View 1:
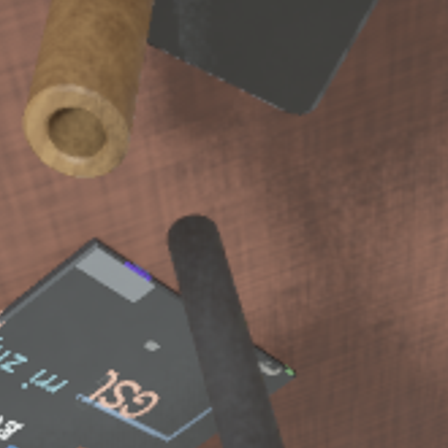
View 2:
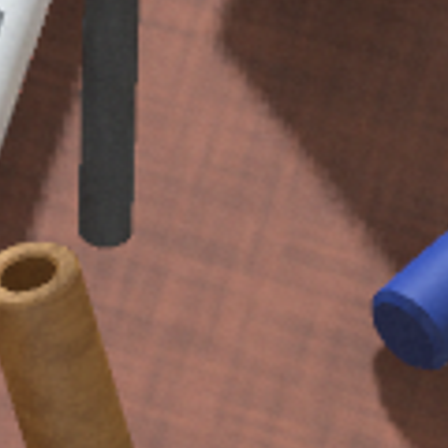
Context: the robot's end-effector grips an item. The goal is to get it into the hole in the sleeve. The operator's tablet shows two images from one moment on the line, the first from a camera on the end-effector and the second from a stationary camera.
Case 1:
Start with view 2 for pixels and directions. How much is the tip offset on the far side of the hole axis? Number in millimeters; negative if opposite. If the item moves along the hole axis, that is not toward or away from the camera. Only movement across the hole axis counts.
-9.5

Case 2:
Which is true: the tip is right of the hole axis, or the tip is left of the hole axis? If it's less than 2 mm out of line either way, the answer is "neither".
right

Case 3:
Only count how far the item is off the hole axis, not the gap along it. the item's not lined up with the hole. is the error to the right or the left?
to the right

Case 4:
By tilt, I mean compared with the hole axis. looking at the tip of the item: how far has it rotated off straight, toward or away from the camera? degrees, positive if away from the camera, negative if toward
+6°

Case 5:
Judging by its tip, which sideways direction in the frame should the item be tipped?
Right

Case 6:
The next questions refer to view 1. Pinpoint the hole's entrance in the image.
(75, 135)

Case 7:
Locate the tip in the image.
(192, 235)

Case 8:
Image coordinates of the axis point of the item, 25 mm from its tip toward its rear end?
(242, 411)

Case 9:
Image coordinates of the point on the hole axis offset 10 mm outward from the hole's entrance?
(62, 200)

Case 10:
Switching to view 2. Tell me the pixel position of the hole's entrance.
(27, 271)

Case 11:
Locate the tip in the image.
(105, 233)

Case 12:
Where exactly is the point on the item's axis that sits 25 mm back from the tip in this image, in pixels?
(110, 26)

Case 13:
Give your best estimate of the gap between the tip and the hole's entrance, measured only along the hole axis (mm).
8.6 mm

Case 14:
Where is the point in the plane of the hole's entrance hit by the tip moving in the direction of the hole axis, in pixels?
(125, 303)

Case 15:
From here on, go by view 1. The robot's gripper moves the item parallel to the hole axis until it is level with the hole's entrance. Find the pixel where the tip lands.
(199, 179)

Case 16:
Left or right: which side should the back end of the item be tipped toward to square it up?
Left

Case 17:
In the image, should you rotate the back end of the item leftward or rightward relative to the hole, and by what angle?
Leftward, 14°
